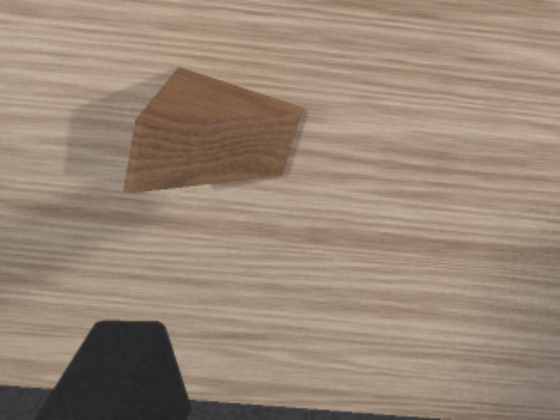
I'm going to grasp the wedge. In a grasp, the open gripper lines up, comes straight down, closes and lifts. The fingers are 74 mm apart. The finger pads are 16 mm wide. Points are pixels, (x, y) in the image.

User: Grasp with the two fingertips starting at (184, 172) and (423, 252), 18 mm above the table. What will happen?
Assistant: A finger hits the wedge on the way in.
